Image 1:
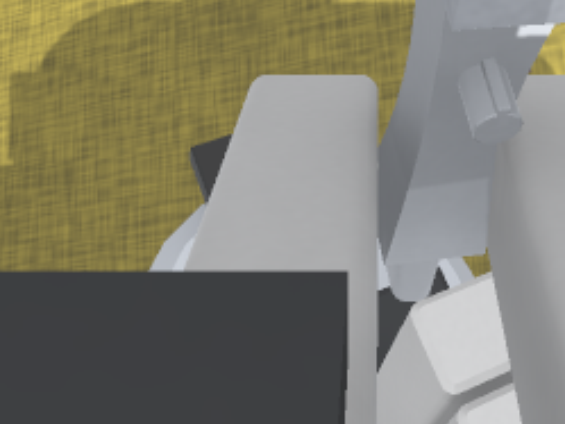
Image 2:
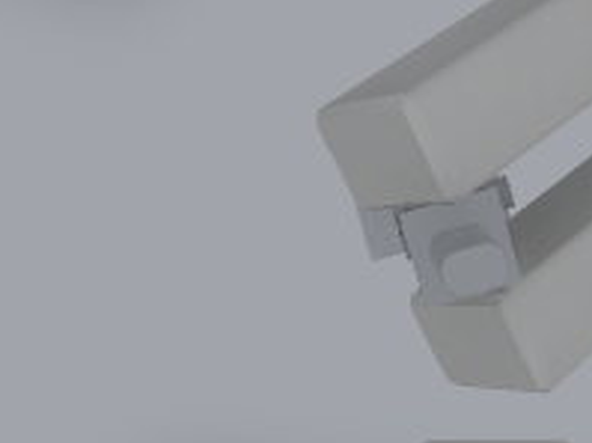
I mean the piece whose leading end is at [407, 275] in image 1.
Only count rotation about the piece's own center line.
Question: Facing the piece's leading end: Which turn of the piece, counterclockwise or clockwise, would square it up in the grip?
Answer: counterclockwise
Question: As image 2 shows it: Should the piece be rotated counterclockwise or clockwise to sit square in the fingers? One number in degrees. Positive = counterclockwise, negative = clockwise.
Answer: 10
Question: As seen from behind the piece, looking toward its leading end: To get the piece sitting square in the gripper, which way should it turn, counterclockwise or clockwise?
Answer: clockwise
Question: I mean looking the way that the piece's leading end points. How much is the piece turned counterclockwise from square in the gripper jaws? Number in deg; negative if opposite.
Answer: 10
